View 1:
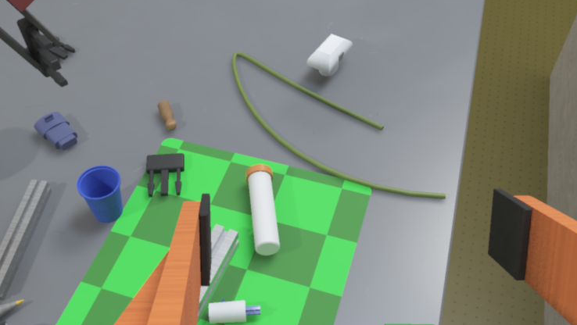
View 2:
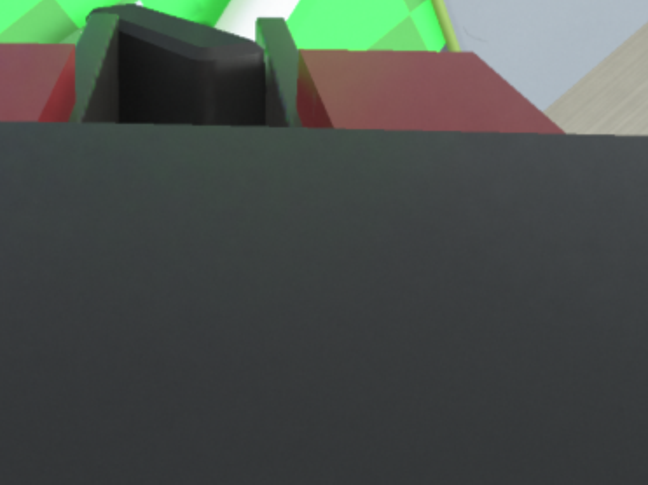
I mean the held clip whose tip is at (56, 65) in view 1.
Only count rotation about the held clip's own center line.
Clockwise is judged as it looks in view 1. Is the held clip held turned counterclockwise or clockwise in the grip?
Clockwise
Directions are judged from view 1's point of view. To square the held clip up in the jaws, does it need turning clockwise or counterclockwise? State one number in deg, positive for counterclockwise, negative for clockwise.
24
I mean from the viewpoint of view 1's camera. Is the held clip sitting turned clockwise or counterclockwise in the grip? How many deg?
24° clockwise
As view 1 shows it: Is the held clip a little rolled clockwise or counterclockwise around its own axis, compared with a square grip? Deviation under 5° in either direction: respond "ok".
Clockwise
